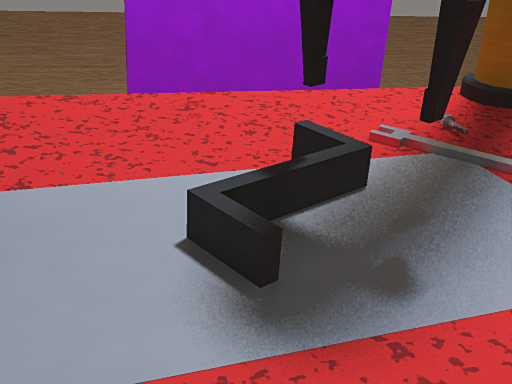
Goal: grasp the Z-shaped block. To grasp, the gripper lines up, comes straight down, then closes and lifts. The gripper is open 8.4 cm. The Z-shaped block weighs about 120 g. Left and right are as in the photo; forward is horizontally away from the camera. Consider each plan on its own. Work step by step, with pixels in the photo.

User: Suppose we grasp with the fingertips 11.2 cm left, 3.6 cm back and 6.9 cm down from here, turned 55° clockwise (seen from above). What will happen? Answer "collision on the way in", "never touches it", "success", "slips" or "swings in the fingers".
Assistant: Open fingertips: (167, 245) and (203, 186)
Their height above the table: 1.5 cm
Way in: clear.
The fingers overlap it by 1.8 cm from their tips.
They meet a corner or a slope.
That's too steep for friction to hold.
Answer: slips

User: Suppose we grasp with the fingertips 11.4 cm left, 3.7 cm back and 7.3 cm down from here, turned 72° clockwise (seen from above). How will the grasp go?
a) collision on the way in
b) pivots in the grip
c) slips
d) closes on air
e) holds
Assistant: Open fingertips: (143, 246) and (218, 195)
Their height above the table: 1.2 cm
Way in: clear.
The fingers overlap it by 2.2 cm from their tips.
They meet a corner or a slope.
That's too steep for friction to hold.
Answer: c
